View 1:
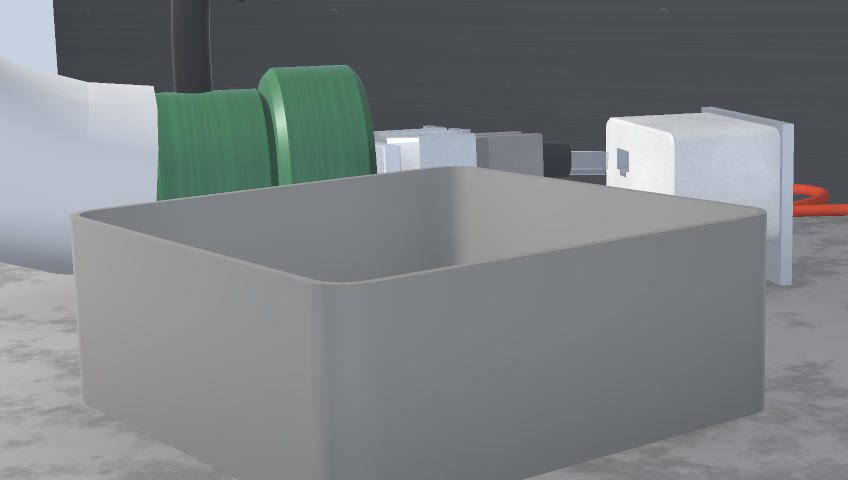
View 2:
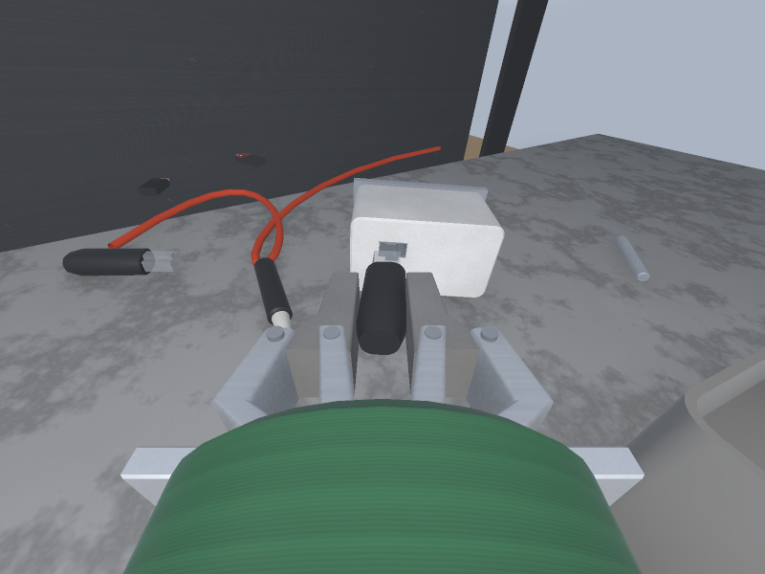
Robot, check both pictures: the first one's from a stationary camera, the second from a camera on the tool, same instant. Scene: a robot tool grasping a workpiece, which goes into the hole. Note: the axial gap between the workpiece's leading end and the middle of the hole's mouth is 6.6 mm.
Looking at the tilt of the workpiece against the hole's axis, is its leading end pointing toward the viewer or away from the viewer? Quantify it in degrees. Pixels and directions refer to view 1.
Toward, 3°

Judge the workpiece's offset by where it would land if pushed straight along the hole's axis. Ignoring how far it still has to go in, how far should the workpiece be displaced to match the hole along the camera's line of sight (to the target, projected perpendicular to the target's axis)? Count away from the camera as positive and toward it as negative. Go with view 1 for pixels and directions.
-2.6 mm

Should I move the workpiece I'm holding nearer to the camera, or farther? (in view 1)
I should move it nearer.

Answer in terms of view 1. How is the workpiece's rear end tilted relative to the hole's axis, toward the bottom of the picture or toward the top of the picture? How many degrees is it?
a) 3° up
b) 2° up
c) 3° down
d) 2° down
a

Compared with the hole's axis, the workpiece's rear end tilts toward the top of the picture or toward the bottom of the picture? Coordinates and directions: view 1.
Up

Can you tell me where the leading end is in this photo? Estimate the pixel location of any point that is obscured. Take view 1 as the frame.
(604, 160)

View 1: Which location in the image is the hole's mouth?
(622, 160)

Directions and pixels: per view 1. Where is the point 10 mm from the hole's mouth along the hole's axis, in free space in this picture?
(598, 161)

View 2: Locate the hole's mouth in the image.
(392, 249)

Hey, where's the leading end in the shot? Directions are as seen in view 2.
(387, 257)

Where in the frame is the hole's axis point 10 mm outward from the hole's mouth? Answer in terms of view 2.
(393, 261)

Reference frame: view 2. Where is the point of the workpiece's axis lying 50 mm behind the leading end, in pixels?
(380, 333)

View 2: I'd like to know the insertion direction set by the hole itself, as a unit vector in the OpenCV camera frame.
[0.00, -0.61, 0.79]

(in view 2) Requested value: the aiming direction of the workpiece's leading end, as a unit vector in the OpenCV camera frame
[0.06, -0.57, 0.82]

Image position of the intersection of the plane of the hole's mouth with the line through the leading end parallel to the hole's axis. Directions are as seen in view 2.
(387, 249)

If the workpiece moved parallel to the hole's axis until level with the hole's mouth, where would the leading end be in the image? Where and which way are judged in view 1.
(620, 159)
